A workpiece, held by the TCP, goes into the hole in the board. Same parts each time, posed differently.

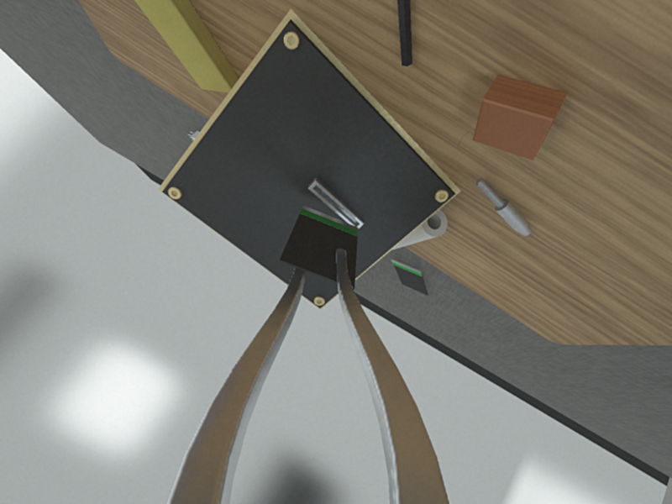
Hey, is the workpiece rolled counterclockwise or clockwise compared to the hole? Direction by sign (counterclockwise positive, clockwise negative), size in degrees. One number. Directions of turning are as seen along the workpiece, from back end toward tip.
22
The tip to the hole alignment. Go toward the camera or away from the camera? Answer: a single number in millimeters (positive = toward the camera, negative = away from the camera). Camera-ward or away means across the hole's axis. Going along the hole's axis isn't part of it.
3

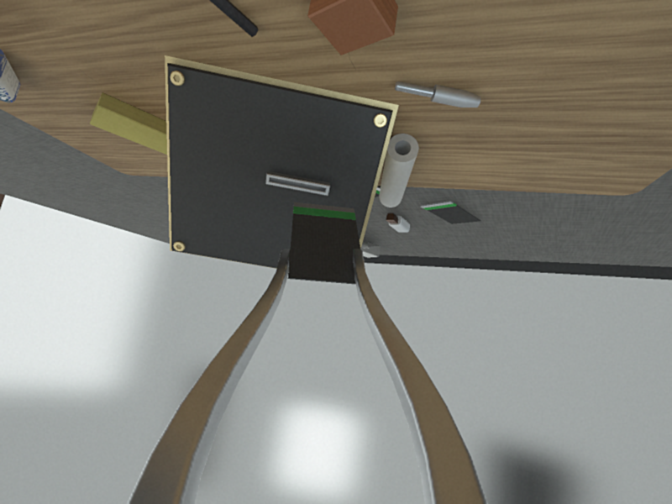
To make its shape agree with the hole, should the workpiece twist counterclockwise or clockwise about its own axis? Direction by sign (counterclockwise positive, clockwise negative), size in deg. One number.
-3
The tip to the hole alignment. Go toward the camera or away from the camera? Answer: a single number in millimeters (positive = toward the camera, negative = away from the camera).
0

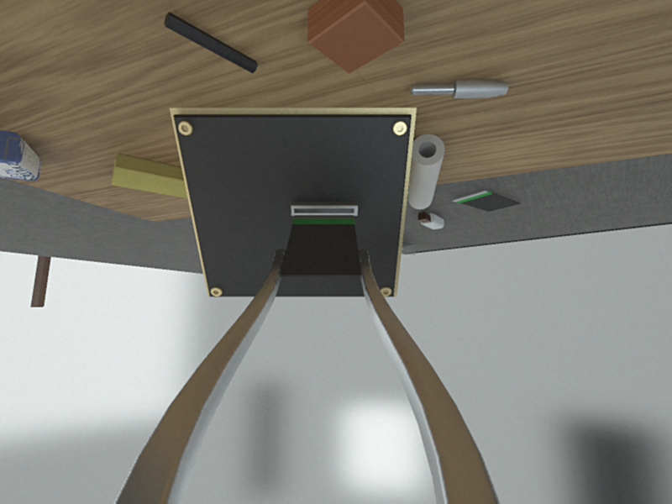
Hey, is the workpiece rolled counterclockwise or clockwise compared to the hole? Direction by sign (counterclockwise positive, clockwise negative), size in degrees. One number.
0
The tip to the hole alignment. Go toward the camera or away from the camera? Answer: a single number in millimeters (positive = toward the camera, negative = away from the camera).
0
